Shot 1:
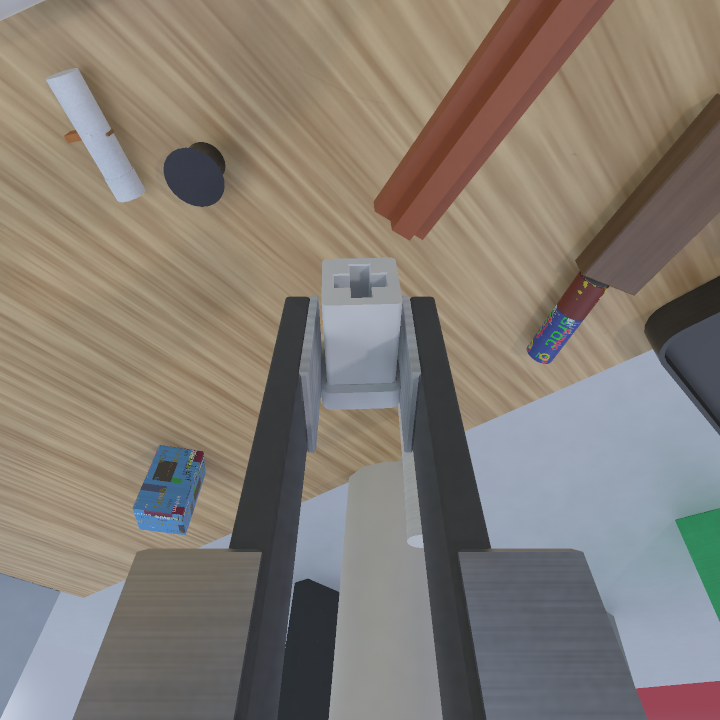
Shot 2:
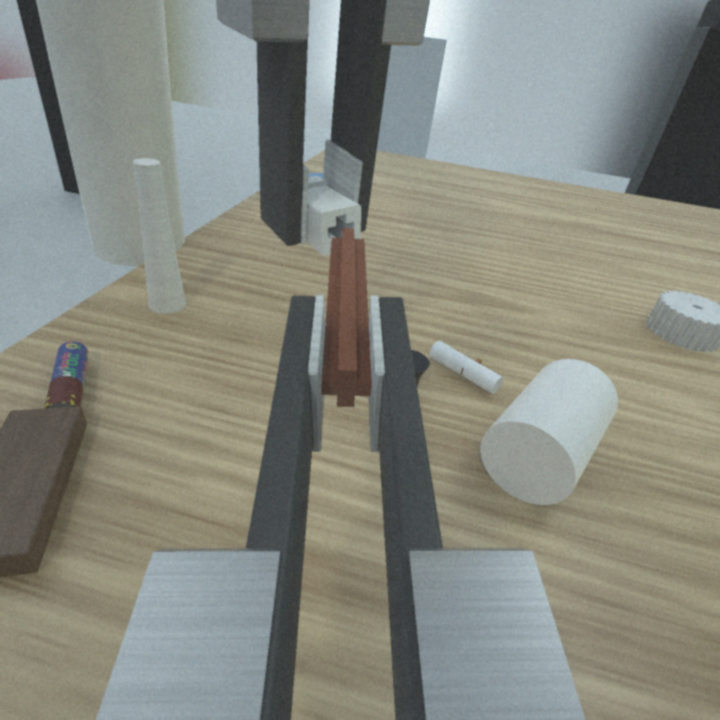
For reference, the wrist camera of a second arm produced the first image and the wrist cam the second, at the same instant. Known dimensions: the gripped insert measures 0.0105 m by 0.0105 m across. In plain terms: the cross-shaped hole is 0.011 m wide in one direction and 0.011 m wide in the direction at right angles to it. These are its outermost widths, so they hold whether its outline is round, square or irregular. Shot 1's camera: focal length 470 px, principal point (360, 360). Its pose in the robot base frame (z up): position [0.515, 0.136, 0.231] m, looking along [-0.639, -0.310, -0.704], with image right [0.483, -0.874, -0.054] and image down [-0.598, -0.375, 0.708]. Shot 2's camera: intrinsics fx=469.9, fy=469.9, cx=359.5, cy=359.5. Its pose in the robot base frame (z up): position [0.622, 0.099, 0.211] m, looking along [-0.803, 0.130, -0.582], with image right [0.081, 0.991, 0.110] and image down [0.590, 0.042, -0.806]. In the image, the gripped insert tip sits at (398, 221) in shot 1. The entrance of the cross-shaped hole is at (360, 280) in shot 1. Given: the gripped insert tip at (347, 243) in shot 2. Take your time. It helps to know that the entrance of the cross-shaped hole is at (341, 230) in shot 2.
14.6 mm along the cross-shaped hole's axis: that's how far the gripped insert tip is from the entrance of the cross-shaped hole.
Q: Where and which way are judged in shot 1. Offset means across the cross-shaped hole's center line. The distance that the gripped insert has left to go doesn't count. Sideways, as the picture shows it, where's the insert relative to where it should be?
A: Too far right
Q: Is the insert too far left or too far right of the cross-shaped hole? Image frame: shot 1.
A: right
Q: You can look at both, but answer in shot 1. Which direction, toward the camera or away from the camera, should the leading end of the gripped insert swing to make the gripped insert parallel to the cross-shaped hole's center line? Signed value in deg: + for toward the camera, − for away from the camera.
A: -5
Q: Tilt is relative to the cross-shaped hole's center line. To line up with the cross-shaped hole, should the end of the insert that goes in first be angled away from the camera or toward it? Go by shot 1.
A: away
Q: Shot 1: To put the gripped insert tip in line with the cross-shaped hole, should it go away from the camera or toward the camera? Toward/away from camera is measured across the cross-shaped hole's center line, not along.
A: away
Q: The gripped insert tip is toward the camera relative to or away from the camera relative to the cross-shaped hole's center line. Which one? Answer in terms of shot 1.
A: toward
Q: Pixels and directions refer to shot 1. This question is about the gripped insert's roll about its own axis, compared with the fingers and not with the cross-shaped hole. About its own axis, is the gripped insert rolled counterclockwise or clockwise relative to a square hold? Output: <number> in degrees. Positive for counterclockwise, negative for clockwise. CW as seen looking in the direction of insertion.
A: -2
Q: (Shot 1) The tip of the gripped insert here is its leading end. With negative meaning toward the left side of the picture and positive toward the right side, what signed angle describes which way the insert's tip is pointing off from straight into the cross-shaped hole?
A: -32°
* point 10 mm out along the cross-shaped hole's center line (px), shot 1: (360, 237)
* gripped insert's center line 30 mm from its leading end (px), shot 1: (520, 56)
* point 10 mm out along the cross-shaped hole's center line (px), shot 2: (357, 241)
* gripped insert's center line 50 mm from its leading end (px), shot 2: (346, 337)
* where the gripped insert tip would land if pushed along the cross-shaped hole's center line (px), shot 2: (325, 228)
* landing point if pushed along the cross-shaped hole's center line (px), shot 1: (393, 286)
